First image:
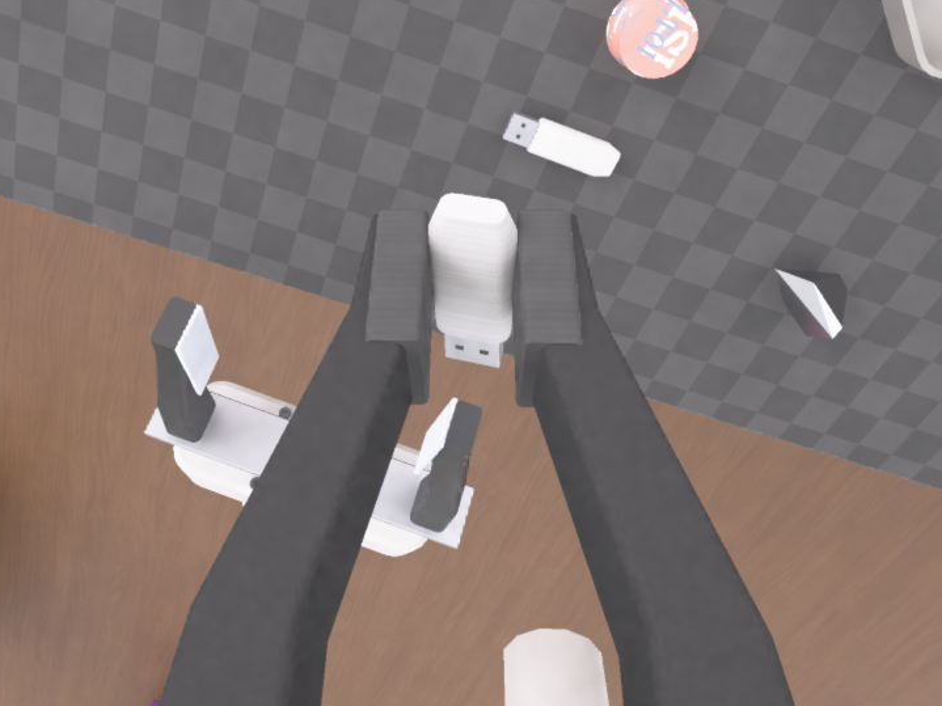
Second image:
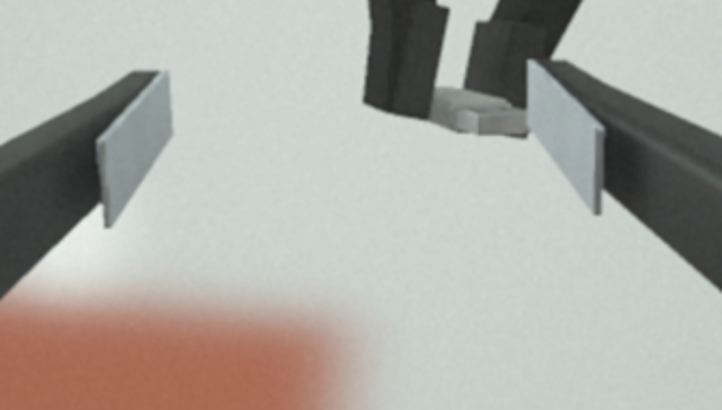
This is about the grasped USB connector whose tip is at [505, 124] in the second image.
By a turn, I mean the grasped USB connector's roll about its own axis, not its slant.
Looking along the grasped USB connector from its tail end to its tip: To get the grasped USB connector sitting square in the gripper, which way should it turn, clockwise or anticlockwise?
anticlockwise

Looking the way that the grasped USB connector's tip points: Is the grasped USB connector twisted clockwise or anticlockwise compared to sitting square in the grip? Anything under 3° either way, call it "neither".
clockwise
